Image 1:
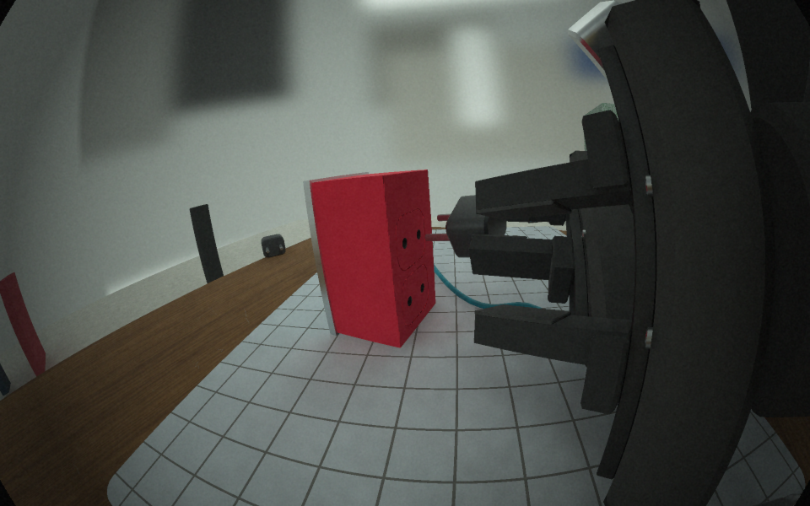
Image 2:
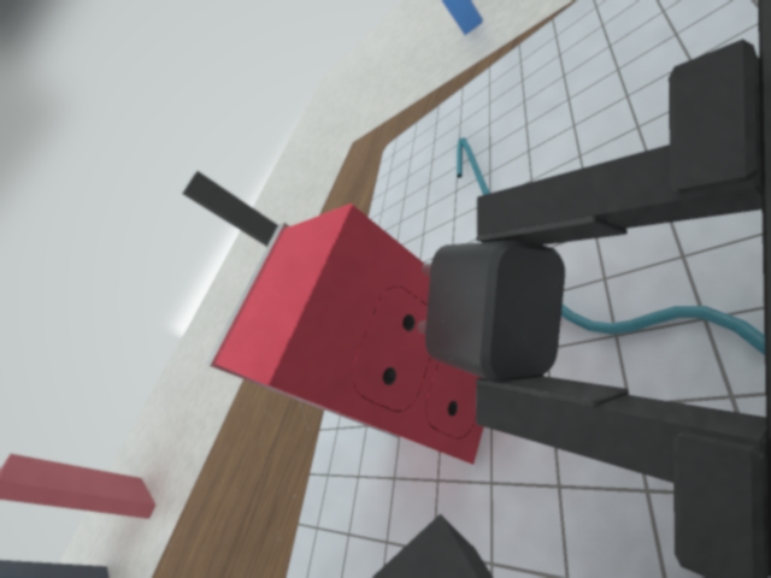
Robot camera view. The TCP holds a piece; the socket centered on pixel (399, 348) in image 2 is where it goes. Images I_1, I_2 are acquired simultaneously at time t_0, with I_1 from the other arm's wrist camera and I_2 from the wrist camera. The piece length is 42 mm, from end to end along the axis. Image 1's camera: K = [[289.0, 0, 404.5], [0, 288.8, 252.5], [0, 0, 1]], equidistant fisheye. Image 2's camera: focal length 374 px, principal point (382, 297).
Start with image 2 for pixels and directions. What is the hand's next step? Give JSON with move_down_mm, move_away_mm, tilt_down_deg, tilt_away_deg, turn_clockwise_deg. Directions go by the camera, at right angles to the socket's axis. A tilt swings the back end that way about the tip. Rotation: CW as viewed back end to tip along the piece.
{"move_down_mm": 17.2, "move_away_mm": -4.5, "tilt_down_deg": -7, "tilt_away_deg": 9, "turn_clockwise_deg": 26}
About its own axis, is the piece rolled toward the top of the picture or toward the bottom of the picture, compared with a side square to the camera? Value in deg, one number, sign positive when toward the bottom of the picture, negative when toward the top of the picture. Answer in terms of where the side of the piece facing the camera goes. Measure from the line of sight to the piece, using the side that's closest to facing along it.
5.0
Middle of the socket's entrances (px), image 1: (412, 238)
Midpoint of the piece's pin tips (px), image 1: (432, 227)
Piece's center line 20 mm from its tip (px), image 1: (462, 226)
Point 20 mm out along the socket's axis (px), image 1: (445, 240)
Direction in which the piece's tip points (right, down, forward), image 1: [-0.80, -0.01, 0.60]
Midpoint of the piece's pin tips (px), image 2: (424, 297)
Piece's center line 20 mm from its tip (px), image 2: (465, 304)
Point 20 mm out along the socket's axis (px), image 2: (445, 355)
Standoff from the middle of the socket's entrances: 5.9 mm
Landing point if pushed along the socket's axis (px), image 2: (411, 298)
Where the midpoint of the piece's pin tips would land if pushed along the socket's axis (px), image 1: (423, 227)
